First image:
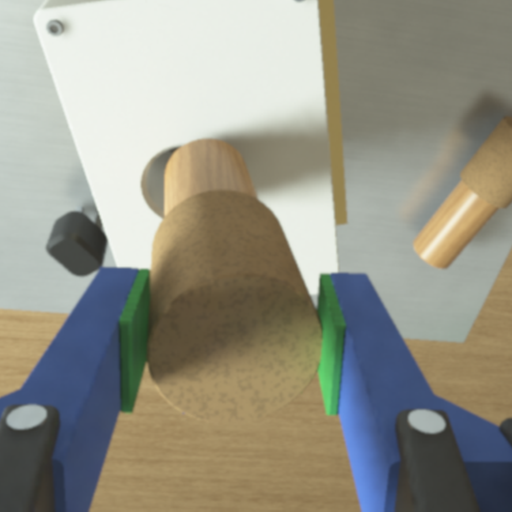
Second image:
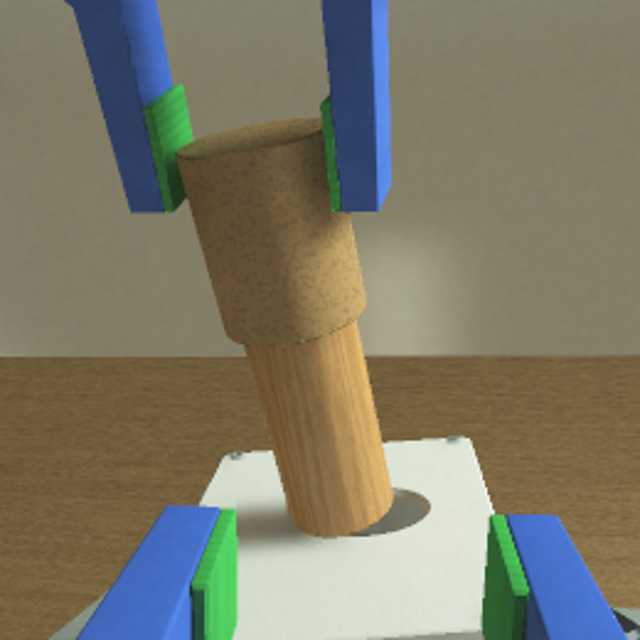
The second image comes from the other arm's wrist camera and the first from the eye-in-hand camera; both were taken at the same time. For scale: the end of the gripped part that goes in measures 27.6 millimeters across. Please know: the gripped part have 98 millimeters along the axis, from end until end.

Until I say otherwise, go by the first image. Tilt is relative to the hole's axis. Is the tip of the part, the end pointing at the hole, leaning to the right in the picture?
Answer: No
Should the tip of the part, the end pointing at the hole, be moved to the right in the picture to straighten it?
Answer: Yes
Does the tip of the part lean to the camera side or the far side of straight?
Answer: It leans to the far side, by 13°.
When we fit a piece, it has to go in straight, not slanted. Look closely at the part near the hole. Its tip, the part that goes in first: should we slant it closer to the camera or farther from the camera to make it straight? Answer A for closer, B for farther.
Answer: A
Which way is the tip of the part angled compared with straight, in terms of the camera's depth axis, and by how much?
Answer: Away from the camera, 13°
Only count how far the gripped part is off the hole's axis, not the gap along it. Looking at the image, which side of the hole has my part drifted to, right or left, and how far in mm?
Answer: Right, 4.8 mm
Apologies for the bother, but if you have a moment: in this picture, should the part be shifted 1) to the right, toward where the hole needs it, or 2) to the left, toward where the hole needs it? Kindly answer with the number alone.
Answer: 2
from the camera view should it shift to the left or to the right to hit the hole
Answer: to the left
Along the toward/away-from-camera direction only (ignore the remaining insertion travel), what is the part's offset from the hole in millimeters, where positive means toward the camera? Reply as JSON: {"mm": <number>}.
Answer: {"mm": 6.4}
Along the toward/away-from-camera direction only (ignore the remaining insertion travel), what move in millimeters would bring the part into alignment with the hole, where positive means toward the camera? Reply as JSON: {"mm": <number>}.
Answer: {"mm": -6.4}
